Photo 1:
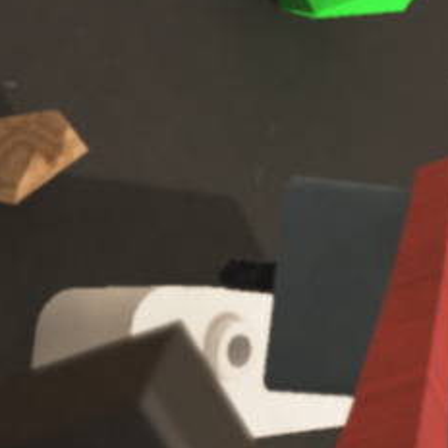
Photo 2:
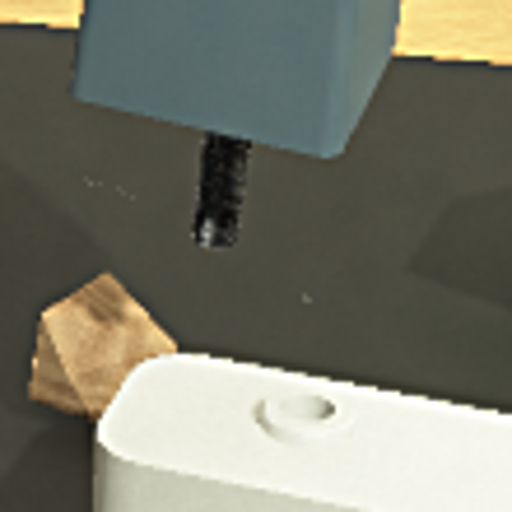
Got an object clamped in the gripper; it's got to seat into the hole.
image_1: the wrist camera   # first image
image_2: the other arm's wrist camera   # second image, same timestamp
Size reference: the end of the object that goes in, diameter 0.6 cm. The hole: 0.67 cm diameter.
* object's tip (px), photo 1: [229, 273]
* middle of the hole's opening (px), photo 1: [239, 350]
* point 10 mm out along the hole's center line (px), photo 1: [277, 351]
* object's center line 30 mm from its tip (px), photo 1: [368, 287]
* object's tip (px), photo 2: [214, 237]
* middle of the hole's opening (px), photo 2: [308, 407]
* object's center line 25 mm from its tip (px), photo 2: [238, 56]
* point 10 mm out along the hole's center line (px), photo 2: [316, 335]
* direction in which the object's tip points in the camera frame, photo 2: [-0.08, 0.71, 0.70]
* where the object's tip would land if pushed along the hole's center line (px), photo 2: [206, 332]
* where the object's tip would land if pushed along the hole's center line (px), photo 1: [176, 275]
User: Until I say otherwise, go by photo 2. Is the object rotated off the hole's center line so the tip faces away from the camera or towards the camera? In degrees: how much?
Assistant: away, 5.8 degrees
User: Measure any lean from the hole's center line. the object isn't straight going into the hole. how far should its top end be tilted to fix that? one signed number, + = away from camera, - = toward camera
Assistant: +5.8°
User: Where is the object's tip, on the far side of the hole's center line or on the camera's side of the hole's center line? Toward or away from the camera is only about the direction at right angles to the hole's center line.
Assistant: far side
